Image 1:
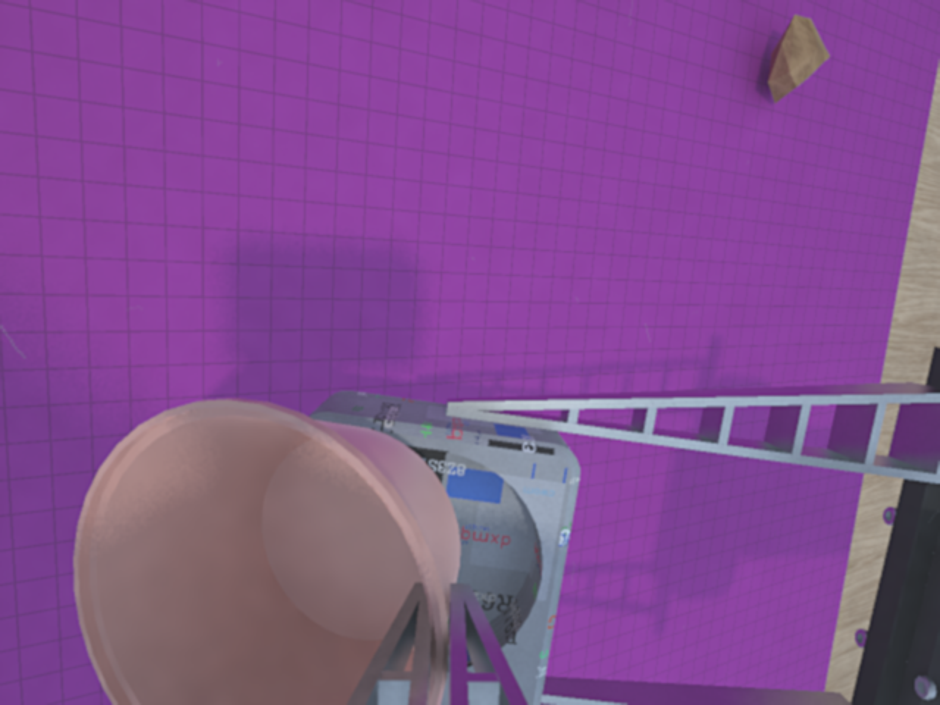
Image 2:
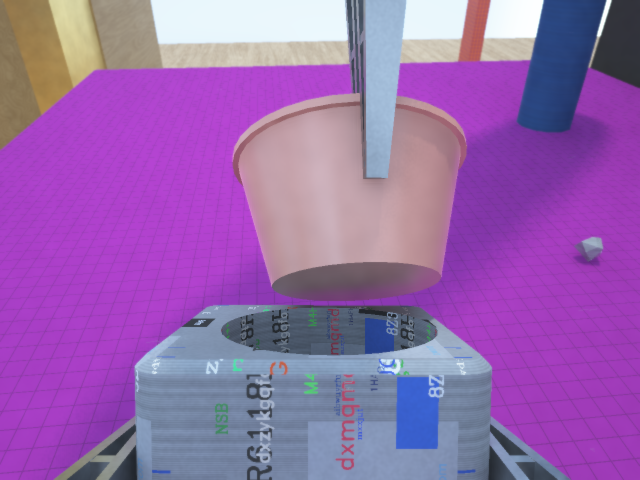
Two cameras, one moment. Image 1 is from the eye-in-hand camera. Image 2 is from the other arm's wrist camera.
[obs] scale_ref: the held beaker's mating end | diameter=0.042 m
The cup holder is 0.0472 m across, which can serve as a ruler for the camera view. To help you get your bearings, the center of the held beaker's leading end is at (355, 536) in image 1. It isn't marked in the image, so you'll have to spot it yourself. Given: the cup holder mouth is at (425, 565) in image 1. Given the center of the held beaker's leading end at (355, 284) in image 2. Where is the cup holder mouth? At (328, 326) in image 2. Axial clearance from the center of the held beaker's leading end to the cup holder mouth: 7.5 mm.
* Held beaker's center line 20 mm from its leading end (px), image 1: (295, 577)
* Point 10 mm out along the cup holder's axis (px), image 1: (423, 587)
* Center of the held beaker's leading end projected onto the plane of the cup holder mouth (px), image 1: (360, 522)
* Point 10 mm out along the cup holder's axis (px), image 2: (329, 281)
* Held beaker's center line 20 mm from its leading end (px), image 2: (351, 210)
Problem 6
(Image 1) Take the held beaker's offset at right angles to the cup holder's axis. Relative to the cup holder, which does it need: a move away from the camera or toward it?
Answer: away
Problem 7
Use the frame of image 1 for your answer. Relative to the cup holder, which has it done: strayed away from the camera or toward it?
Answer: toward
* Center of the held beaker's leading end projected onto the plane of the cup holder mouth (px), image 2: (355, 314)
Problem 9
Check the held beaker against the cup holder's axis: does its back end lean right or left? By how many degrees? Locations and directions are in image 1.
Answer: 20° left
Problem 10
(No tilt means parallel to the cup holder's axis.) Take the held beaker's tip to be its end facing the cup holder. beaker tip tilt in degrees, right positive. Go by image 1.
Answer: 20
